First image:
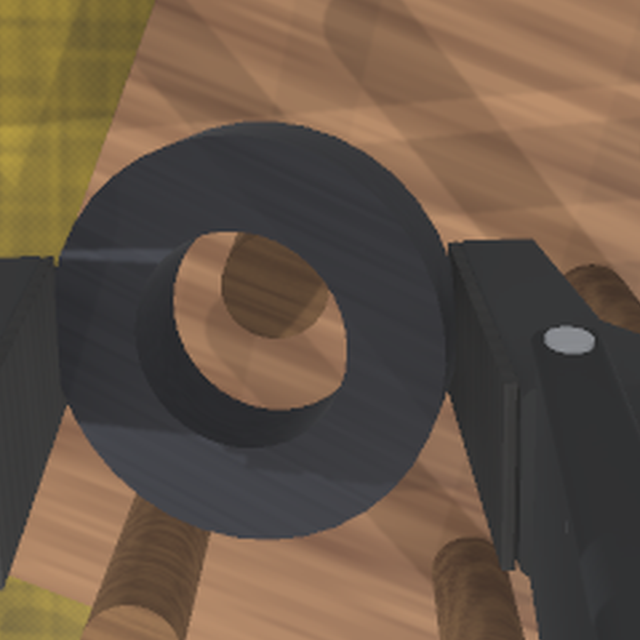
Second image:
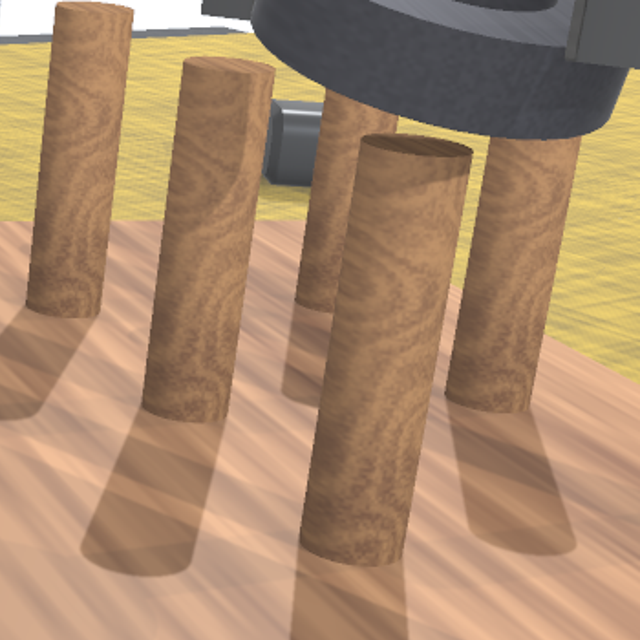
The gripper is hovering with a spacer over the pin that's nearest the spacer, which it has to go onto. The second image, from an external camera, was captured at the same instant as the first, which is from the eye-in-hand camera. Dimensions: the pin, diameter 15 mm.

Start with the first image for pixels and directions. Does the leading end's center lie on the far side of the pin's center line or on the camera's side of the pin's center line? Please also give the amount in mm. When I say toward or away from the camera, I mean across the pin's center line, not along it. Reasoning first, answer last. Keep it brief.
The first image: leading end at [269, 310], pin at [275, 286]
The second image: leading end at [428, 62], pin at [416, 144]
Let g be the gap along the axis, d the offset away from the first image's camera, and s the offset to the right in the first image
s ≈ -0.1 mm
In the first image it looks 3.1 mm out along the axis: 0.31 g + 0.95 d = 3.1
In the second image it looks 11.0 mm out along the axis: 0.98 g + 0.12 d + 0.14 s = 11.0
Solving: g = 11.3 mm, d = -0.4 mm
Final answer: camera's side, 0.4 mm
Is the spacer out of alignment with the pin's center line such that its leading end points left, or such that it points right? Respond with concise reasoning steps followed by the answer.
Leading end at [269, 310]
10 mm back along its center line: [244, 334]
If it were straight, that would be at [263, 338]
The difference has a component of 18.9 px left
At about 8.39 px/mm, that's 18.9 / 8.39 = 2.3 mm
Its tail end leans asin(2.3 / 10) = 13° that way, so its leading end points right
Final answer: right
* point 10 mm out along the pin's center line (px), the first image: [269, 310]
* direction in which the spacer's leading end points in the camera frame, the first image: [0.27, -0.12, 0.95]
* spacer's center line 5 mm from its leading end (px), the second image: [440, 27]
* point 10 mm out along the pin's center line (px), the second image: [428, 71]
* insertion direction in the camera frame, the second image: [-0.07, 0.94, 0.35]
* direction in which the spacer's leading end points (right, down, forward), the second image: [-0.17, 0.84, 0.52]
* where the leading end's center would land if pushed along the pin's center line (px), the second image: [414, 144]
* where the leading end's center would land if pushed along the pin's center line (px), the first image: [275, 283]
